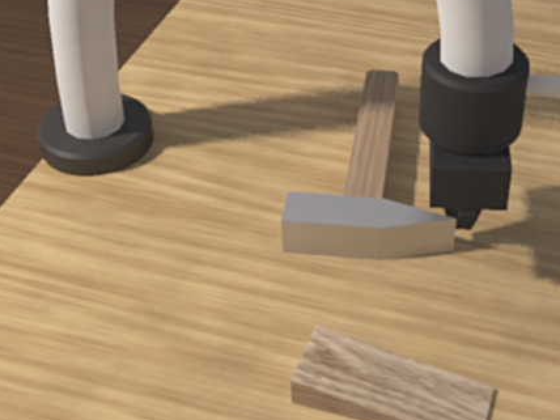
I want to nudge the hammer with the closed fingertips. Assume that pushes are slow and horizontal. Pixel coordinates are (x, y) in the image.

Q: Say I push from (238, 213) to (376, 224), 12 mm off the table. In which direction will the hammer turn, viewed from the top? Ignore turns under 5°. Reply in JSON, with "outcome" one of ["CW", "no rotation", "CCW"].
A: {"outcome": "no rotation"}
